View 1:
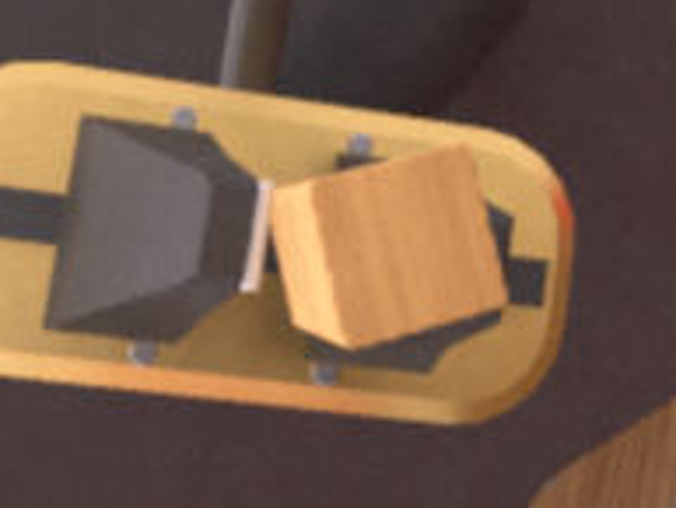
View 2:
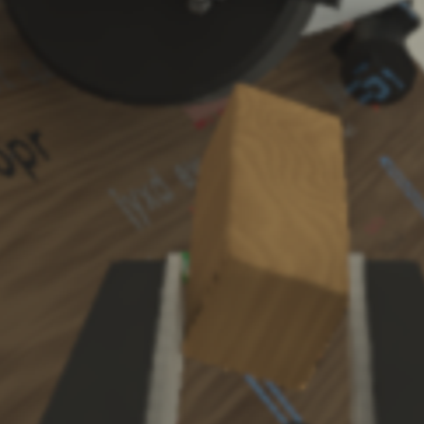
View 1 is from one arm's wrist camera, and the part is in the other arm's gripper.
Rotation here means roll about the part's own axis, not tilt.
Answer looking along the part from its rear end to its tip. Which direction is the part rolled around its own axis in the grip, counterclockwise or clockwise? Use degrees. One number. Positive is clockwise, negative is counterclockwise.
+22
